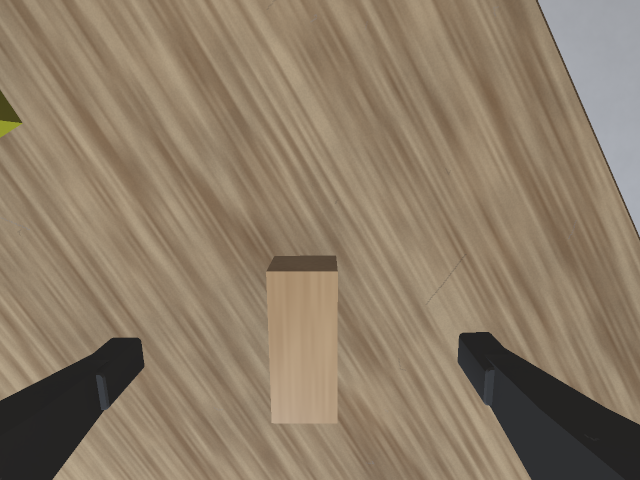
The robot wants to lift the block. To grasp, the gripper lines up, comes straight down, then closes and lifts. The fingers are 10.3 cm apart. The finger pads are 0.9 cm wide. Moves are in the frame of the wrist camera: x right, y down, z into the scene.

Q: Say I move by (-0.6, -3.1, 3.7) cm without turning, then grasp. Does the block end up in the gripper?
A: No

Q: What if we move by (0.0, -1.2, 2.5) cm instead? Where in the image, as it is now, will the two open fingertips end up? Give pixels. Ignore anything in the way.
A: (172, 303) and (434, 299)

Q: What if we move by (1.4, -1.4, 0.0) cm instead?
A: (185, 309) and (499, 304)

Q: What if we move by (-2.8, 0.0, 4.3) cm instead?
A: (124, 323) and (357, 319)

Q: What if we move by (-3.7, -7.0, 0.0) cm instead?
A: (32, 139) and (344, 131)

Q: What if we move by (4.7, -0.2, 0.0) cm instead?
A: (286, 348) and (602, 343)

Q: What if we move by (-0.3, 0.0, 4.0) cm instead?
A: (178, 326) and (417, 322)

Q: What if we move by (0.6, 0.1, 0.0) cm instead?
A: (162, 357) and (476, 352)
